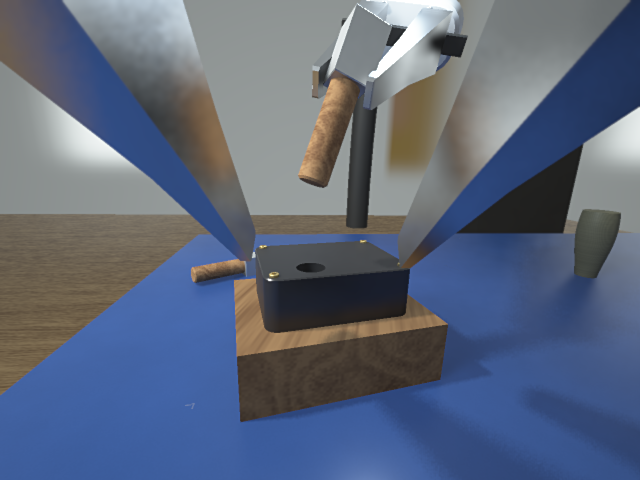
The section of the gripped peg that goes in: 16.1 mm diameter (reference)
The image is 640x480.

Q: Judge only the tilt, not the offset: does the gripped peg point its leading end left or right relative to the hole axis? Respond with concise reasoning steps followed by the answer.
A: Leading end at (312, 182)
50 mm back along its center line: (343, 91)
If it were straight, that would be at (313, 76)
The difference has a component of 31.6 px right
At about 2.02 px/mm, that's 31.6 / 2.02 = 15.6 mm
Its upper end leans asin(15.6 / 50) = 18° that way, so its leading end points left
Final answer: Left
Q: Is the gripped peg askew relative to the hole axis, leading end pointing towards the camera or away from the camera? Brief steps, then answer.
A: If it were straight, the gripped peg would be seen about 87° from end-on
It's seen about 99° from end-on
Its upper end leans 99 - 87 = 12° away from the camera, so its leading end points towards the camera
Final answer: Towards
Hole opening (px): (310, 267)
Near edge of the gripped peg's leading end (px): (313, 180)
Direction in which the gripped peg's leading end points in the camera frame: [-0.33, 0.94, 0.01]
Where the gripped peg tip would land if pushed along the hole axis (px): (310, 267)
